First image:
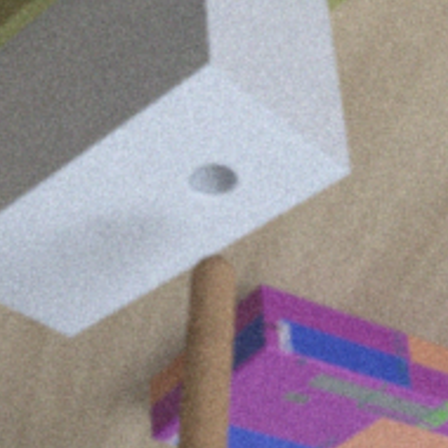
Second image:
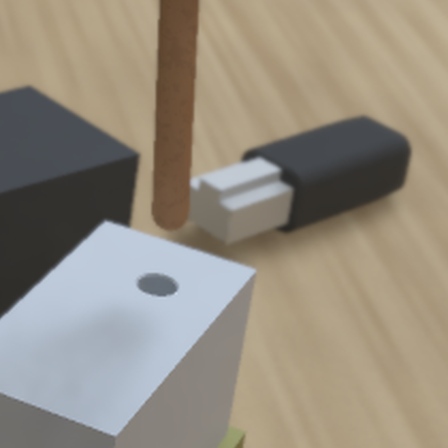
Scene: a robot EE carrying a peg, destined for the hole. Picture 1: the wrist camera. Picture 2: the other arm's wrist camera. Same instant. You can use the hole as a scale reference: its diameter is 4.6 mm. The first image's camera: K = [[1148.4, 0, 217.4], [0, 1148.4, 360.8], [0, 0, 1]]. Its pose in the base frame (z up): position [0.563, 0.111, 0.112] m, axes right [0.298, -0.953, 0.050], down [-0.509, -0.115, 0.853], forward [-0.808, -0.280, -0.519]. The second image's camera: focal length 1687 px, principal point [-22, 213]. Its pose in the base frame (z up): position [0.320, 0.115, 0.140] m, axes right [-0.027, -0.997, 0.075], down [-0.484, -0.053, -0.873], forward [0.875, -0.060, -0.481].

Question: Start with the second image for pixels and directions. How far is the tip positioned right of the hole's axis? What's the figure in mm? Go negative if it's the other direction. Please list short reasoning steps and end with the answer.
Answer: Tip at [169, 228], hole at [157, 284]
Gap along the axis ≈ 8.1 mm
Pushed straight in, it lands at [160, 290]
Its miss has a component of 4.1 px right
Scale that way ≈ 8.83 px/mm
Offset = 4.1 / 8.83 = 0.5 mm
Answer: 0.5

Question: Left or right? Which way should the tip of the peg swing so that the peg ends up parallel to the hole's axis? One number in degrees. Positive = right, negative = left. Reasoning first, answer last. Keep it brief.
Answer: Tip at [169, 228]
20 mm back along its center line: [176, 65]
If it were straight, that would be at [194, 63]
The difference has a component of 17.2 px left
At about 9.54 px/mm, that's 17.2 / 9.54 = 1.8 mm
Its tail end leans asin(1.8 / 20) = 5° that way, so its tip points right
Answer: -5

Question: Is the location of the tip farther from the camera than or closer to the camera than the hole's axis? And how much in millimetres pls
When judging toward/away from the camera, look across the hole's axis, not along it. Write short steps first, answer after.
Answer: The second image: tip at [169, 228], hole at [157, 284]
The first image: tip at [214, 259], hole at [212, 181]
Let g be the gap along the axis, d the offset away from the second image's camera, and s the offset to the right in the second image
s ≈ 0.5 mm
In the second image it looks 6.4 mm out along the axis: 0.86 g + 0.51 d = 6.4
In the first image it looks 7.0 mm out along the axis: 0.76 g - 0.55 d + 0.33 s = 7.0
Solving: g = 8.1 mm, d = -1.2 mm
Answer: closer, 1.2 mm

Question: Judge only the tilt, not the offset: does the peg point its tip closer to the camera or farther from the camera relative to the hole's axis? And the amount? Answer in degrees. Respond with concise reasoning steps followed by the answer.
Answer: If it were straight, the peg would be seen about 62° from end-on
It's seen about 59° from end-on
Its tail end leans 62 - 59 = 3° closer to the camera, so its tip points farther from the camera
Answer: farther, 3 degrees
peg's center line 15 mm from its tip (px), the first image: [205, 402]
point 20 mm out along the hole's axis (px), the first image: [223, 363]
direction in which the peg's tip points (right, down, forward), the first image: [0.05, -0.85, 0.52]
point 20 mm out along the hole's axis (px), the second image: [180, 127]
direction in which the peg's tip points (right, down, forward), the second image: [0.02, 0.86, 0.51]
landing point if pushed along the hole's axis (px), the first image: [210, 190]
